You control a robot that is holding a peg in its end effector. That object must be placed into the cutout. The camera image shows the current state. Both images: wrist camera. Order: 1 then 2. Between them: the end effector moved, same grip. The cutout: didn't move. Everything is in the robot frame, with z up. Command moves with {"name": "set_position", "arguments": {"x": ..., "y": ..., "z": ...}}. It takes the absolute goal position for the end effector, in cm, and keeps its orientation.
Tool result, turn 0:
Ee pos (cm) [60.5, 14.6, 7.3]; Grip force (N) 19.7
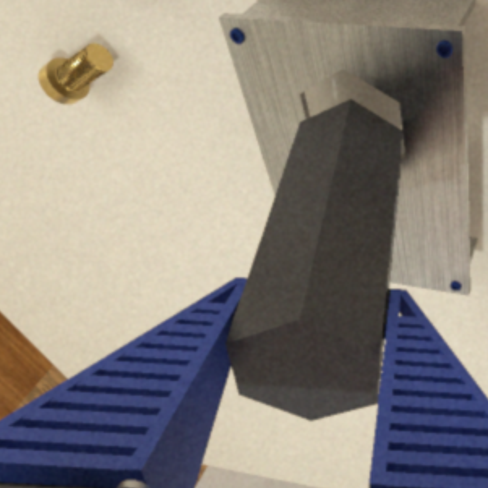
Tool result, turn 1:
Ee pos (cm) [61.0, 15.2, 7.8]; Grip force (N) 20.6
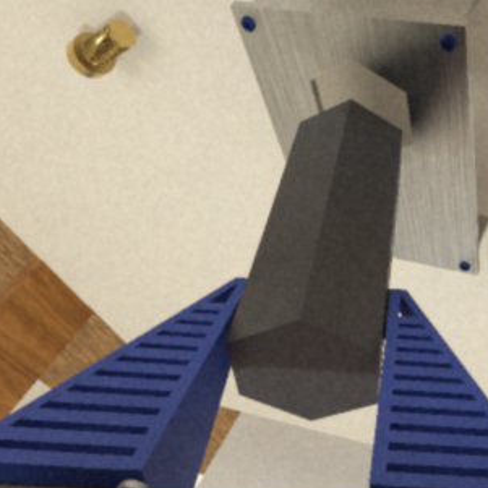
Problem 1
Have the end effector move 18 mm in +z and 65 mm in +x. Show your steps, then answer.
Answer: Now at [61.0, 15.2, 7.8]
Move by [6.5, 0.0, 1.8]
x: 61.0 + 6.5 = 67.5
y: 15.2 + 0.0 = 15.2
z: 7.8 + 1.8 = 9.6
=> {"name": "set_position", "arguments": {"x": 67.5, "y": 15.2, "z": 9.6}}
